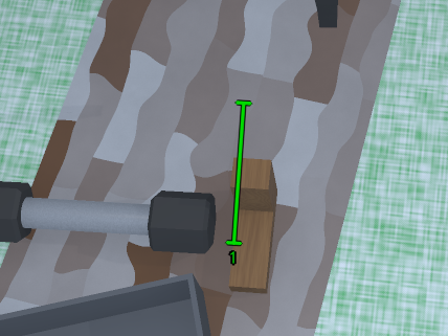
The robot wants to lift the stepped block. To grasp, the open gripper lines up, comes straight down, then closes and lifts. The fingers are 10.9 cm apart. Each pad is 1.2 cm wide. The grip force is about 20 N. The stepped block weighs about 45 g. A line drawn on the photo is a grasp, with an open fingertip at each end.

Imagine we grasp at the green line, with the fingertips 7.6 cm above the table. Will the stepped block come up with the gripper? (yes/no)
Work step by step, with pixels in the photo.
Open fingertips: (233, 242) and (243, 103)
Way in: clear.
Between the pads: nothing. They close 0.6 cm short of it.
Answer: no
